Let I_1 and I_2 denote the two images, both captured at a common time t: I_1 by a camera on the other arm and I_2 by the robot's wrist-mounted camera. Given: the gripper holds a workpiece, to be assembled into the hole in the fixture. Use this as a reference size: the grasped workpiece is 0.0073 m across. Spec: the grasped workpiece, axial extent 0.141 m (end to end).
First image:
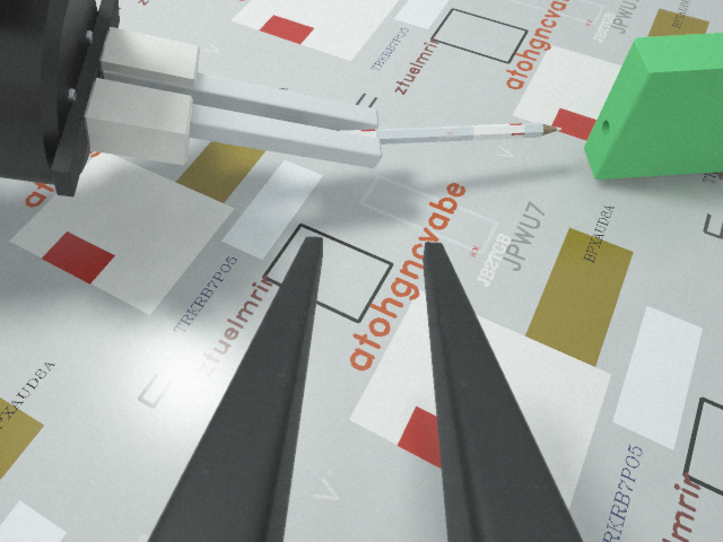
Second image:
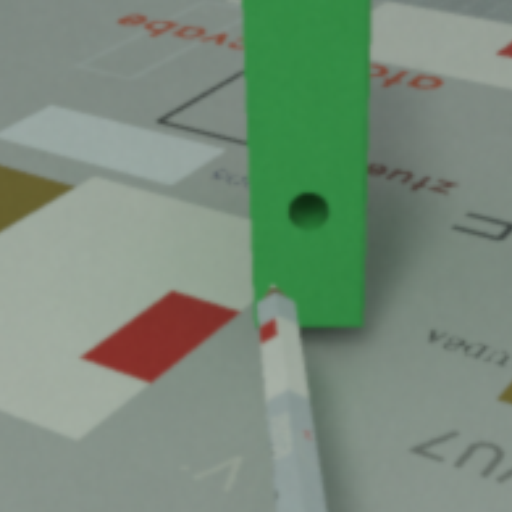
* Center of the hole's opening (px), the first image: [605, 128]
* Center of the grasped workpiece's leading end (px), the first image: [560, 129]
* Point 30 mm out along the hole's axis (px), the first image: [544, 132]
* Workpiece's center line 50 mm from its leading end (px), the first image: [464, 133]
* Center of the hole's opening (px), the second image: [308, 211]
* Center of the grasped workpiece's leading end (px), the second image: [273, 286]
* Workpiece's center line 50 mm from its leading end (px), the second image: [289, 423]
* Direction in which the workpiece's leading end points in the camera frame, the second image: [-0.06, -0.56, 0.83]
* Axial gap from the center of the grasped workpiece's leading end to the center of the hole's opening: 18.7 mm
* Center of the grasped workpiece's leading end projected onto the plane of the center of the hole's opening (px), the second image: [275, 237]
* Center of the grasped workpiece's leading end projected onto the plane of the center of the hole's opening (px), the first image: [598, 126]
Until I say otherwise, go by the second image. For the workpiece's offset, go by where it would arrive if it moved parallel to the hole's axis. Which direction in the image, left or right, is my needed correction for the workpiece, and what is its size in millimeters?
Right, 6.1 mm
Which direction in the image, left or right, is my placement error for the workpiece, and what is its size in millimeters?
Left, 6.1 mm
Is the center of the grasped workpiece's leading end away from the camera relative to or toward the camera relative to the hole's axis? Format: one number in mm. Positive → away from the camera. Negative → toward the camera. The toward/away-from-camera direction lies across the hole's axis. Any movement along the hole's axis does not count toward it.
+5.5
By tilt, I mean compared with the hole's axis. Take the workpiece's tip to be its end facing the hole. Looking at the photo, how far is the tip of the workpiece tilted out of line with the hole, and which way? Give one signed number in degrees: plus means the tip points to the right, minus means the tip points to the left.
-4°
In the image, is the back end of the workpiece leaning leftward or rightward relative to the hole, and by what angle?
Rightward, 4°
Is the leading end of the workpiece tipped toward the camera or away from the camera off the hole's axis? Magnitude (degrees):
Away, 6°
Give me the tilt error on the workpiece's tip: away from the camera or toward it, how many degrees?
Away from the camera, 6°
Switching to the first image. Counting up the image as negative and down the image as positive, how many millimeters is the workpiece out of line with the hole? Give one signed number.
-1.0 mm
